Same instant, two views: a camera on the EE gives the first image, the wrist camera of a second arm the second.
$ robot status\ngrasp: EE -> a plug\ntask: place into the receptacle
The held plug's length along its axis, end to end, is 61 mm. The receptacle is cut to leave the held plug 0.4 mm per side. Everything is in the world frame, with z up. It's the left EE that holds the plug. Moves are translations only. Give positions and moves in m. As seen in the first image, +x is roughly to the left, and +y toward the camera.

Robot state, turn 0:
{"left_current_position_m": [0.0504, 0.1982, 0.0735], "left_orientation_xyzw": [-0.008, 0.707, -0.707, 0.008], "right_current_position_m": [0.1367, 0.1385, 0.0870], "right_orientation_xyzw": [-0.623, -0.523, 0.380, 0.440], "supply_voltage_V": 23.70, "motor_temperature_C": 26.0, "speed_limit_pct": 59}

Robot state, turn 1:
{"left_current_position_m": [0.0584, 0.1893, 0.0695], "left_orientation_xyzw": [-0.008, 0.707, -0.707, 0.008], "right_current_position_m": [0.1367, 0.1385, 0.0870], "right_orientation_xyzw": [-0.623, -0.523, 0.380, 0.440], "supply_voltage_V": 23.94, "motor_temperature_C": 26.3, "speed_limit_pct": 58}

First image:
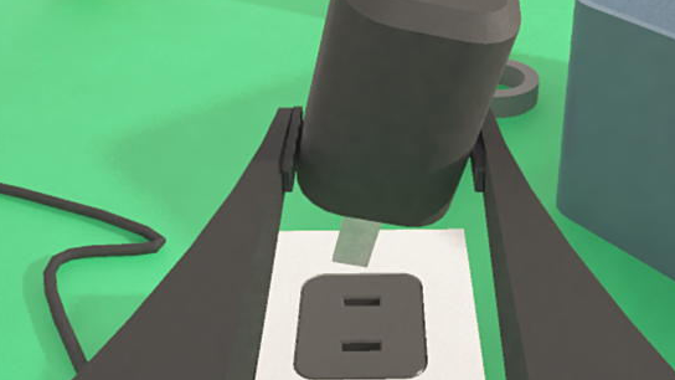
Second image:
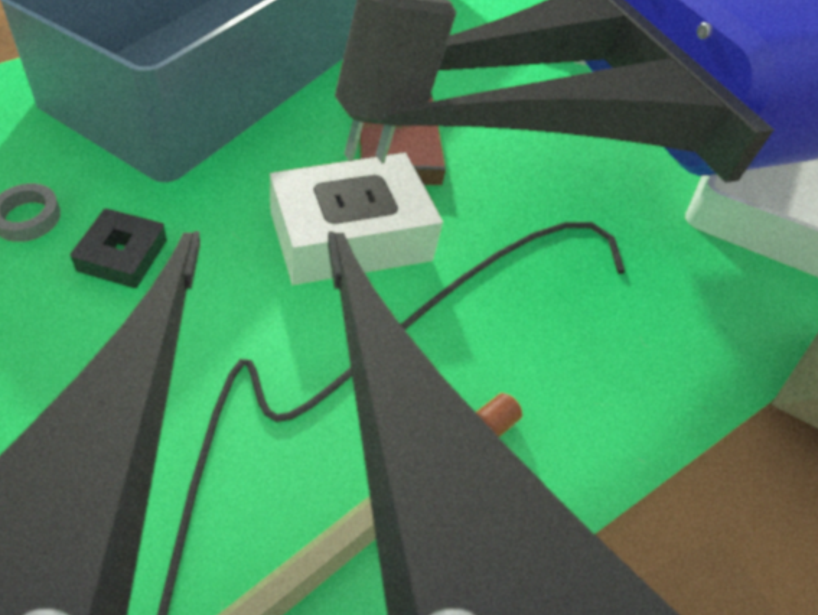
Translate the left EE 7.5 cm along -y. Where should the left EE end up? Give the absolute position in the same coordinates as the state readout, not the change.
[0.0584, 0.1143, 0.0695]
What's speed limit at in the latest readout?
58%
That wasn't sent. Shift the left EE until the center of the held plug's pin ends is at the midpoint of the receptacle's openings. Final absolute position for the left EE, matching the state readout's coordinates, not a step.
[0.0571, 0.1880, 0.0482]
